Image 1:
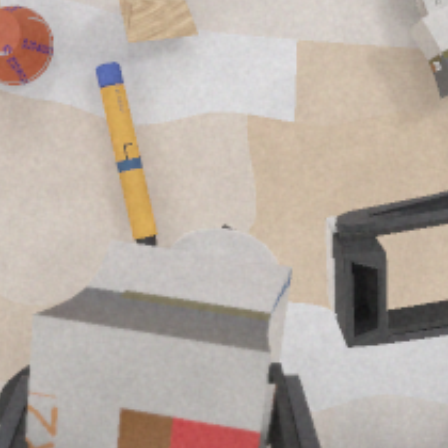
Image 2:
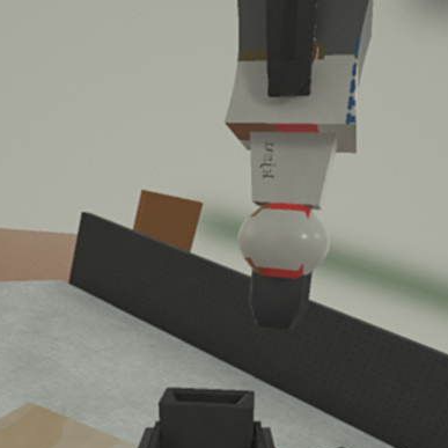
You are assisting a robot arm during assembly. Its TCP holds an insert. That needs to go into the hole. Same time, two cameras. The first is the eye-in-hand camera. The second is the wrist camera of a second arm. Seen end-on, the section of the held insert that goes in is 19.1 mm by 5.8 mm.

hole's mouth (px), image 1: [366, 300]
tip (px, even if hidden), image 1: [236, 259]
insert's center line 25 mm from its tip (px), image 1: [219, 295]
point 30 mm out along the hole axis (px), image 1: [394, 357]
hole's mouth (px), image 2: [207, 396]
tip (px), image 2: [273, 327]
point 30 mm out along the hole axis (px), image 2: [206, 283]
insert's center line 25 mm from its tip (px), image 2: [282, 246]
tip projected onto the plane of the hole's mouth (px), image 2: [272, 357]
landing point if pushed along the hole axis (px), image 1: [234, 244]

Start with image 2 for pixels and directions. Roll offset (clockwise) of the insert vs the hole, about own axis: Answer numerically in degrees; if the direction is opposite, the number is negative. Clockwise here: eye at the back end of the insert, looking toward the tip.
10.3

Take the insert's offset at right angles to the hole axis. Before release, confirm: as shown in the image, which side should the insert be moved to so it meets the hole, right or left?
Left

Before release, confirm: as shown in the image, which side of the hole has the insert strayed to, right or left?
Right

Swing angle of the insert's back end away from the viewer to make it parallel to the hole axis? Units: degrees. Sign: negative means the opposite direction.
-10.2

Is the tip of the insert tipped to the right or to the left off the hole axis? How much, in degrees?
4.9° left

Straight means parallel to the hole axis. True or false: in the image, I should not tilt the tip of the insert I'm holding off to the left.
True

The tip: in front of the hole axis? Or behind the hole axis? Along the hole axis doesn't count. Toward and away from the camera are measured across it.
behind

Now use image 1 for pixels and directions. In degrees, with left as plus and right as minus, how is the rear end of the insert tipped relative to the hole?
+8.9°

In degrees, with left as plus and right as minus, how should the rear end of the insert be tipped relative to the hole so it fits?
-8.9°
